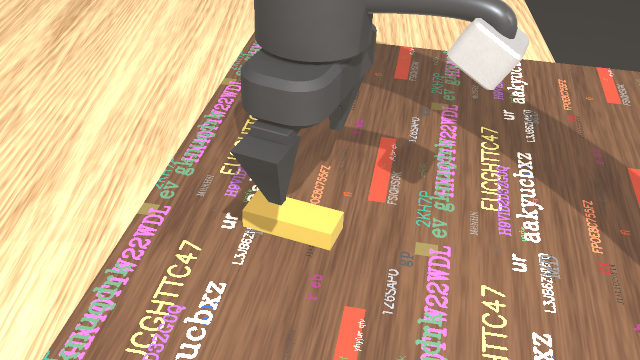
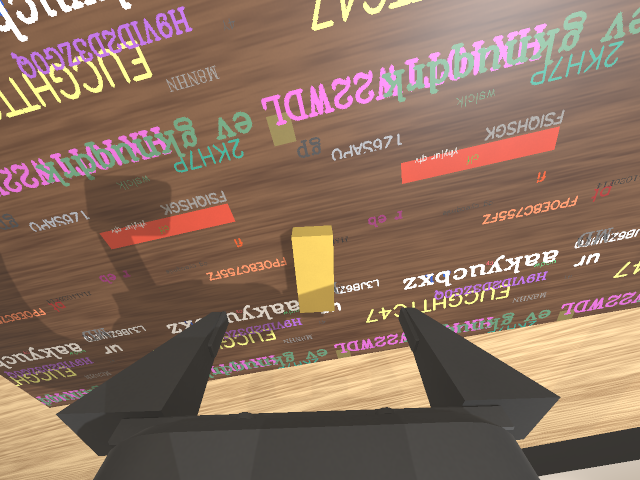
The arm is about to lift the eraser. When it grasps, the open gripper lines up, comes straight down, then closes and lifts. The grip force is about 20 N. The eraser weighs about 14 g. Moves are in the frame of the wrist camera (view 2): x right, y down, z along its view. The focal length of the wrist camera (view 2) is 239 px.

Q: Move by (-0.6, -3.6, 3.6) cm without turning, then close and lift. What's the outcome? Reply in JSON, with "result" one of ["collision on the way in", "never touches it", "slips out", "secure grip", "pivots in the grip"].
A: {"result": "secure grip"}

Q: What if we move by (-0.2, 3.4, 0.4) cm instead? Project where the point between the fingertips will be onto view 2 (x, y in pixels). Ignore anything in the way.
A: (310, 382)

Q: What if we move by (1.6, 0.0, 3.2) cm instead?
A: (342, 297)
